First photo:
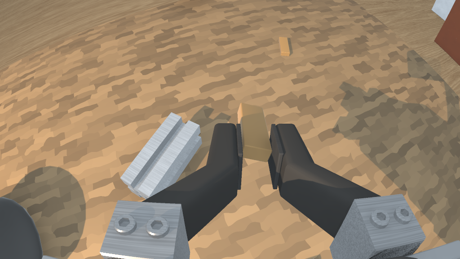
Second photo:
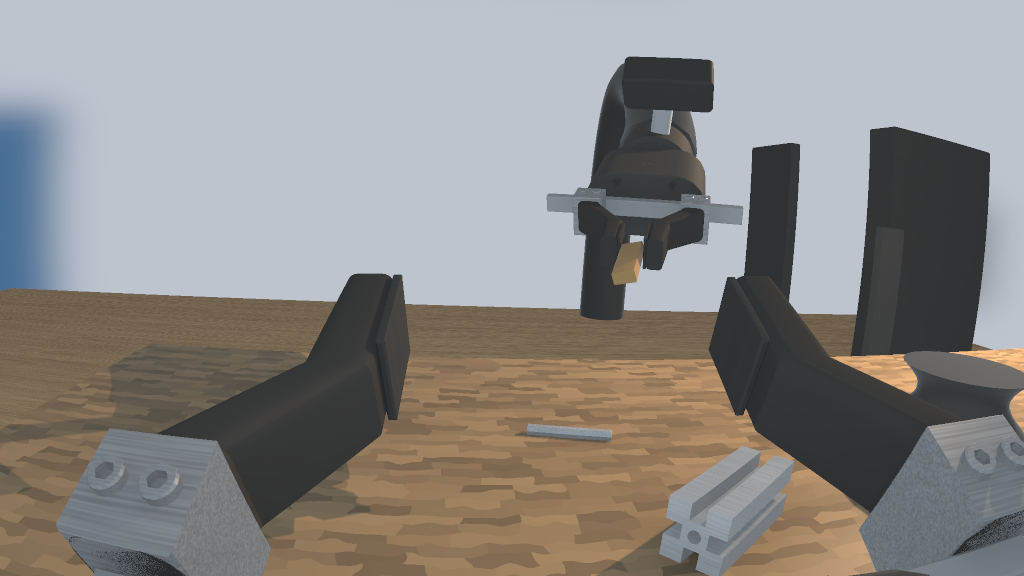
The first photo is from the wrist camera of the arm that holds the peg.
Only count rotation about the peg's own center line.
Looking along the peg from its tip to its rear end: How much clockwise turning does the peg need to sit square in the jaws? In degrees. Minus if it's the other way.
14

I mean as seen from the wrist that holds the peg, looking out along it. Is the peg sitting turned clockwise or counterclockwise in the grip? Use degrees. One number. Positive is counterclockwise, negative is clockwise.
-14

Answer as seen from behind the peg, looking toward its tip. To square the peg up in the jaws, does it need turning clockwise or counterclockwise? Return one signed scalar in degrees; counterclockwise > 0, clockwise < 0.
14

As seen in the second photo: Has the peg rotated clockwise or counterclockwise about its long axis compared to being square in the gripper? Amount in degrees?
Counterclockwise, 14 degrees

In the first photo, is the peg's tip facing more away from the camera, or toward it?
Away
